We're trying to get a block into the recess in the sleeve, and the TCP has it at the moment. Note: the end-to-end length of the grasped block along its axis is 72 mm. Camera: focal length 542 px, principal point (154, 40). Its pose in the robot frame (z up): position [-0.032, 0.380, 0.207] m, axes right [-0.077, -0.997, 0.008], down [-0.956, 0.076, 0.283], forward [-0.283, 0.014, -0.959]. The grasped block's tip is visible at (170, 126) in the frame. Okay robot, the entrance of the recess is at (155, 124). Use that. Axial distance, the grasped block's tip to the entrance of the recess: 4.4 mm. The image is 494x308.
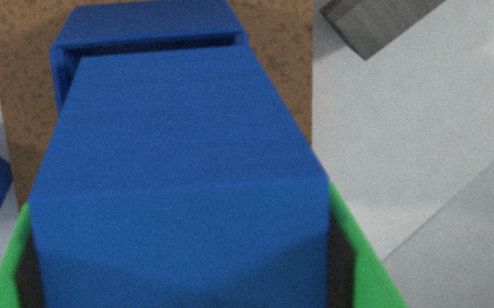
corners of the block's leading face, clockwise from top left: (81, 57), (248, 44), (253, 191), (99, 202)
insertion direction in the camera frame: [-0.01, -0.28, 0.96]
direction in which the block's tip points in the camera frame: [-0.01, -0.28, 0.96]
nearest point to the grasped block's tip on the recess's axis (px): (155, 131)
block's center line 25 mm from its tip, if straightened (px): (174, 170)
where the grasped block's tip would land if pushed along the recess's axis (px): (170, 120)
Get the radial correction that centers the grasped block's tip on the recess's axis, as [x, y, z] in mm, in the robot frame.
[-1.1, 4.6, 0.0]
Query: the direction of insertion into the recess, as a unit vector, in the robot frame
[0.00, 0.00, -1.00]
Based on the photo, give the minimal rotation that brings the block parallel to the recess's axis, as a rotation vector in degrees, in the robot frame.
[0, 0, 0]
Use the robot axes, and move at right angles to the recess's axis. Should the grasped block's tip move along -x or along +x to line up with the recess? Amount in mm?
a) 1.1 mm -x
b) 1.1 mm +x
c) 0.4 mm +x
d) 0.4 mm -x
a
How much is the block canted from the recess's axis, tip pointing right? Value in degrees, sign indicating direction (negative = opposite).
0
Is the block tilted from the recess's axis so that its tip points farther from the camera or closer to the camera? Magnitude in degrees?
0°
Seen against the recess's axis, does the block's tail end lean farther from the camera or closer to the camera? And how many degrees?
0°
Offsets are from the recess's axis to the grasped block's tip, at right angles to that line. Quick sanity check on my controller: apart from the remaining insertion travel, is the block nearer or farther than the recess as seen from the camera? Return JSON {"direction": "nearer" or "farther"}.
{"direction": "nearer"}
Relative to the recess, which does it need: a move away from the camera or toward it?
away
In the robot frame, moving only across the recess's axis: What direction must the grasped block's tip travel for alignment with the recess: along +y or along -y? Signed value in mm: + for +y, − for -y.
+4.6
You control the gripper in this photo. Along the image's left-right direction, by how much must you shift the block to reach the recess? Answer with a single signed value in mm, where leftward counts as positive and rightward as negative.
+4.6 mm
